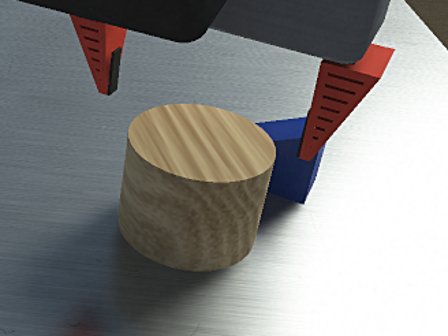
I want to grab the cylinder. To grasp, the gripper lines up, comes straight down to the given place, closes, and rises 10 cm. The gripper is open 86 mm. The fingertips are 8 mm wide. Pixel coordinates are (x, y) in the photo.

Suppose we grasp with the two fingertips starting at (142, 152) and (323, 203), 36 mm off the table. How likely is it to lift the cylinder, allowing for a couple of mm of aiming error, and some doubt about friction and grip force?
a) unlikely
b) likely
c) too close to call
a
